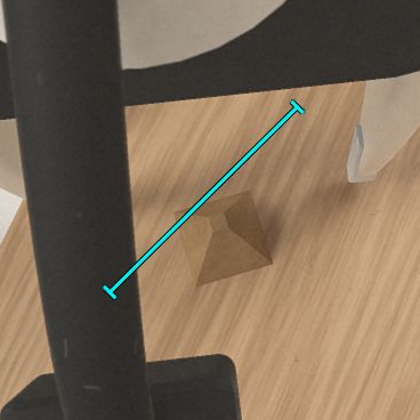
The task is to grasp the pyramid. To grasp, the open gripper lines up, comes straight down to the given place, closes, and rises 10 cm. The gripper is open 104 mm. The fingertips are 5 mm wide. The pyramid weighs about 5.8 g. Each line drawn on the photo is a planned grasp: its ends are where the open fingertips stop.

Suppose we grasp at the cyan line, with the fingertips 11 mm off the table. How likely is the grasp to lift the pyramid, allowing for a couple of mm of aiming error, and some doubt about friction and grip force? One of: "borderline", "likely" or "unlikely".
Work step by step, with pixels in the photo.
Open fingertips: (109, 292) and (297, 106)
Way in: clear.
The fingers overlap it by 3 mm from their tips.
They meet a corner or a slope.
That's too steep for friction to hold.
Answer: unlikely
